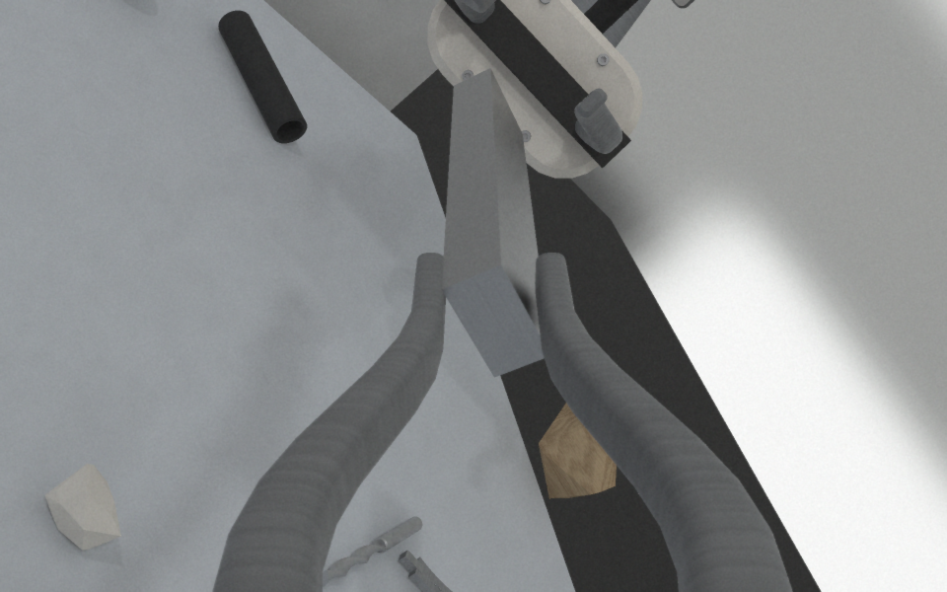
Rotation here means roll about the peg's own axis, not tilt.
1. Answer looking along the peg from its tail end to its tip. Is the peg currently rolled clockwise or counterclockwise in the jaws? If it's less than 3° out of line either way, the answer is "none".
Counterclockwise
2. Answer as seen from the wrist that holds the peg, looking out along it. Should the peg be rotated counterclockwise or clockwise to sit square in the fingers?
Clockwise
